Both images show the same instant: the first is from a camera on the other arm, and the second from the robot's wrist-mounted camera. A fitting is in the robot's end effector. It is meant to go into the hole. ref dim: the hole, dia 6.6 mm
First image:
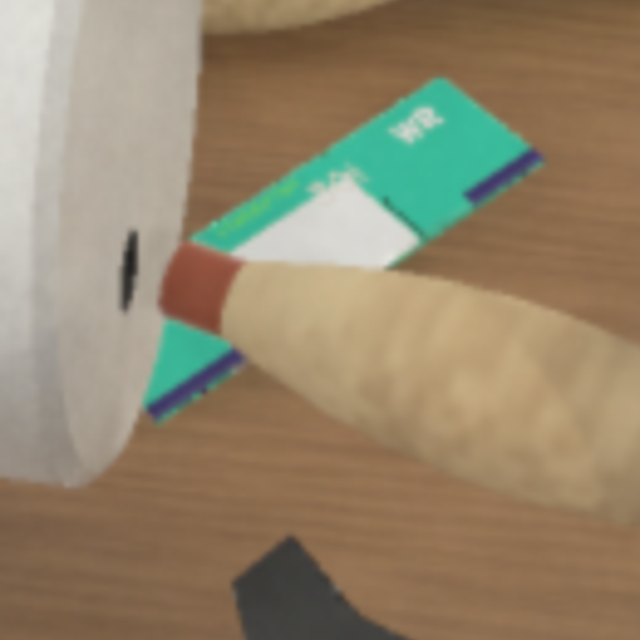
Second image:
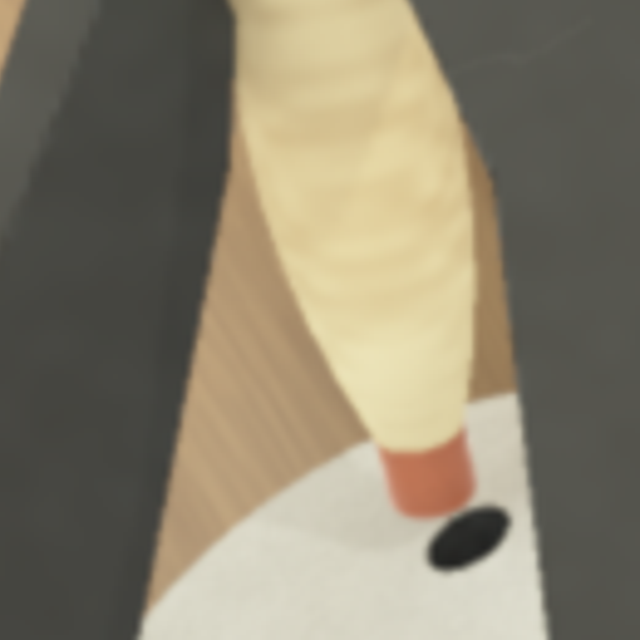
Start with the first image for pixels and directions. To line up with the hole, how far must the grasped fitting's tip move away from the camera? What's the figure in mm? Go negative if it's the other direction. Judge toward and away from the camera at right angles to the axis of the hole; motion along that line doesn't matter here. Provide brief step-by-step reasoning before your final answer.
The first image: leading end at (175, 278), hole at (129, 270)
The second image: leading end at (434, 493), hole at (468, 538)
Let g be the gap along the axis, d the offset away from the first image's camera, and s the offset downward in the first image
s ≈ 0.2 mm
In the first image it looks 3.7 mm out along the axis: 0.98 g + 0.19 d = 3.7
In the second image it looks -0.5 mm across the axis (right is positive): -0.44 d + 0.9 s = -0.5
Solving: g = 3.5 mm, d = 1.5 mm
=> -1.5
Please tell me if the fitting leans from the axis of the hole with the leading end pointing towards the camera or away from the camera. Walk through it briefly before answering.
If it were straight, the fitting would be seen about 80° from end-on
It's seen about 72° from end-on
Its rear end leans 80 - 72 = 8° towards the camera, so its leading end points away from the camera
=> Away
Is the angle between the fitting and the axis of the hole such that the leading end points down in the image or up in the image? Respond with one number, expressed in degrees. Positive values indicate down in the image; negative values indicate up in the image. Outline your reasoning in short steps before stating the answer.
Leading end at (175, 278)
30 mm back along its center line: (534, 405)
If it were straight, that would be at (560, 322)
The difference has a component of 84.1 px down in the image
At about 13.41 px/mm, that's 84.1 / 13.41 = 6.3 mm
Its rear end leans asin(6.3 / 30) = 12° that way, so its leading end points up in the image
=> -12
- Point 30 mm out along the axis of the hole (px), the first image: (514, 314)
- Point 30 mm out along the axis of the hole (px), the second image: (269, 187)
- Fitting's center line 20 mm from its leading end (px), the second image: (376, 236)
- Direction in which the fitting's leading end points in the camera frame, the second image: [0.21, 0.94, 0.27]
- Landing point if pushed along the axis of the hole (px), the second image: (456, 531)
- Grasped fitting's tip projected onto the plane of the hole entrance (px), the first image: (132, 273)
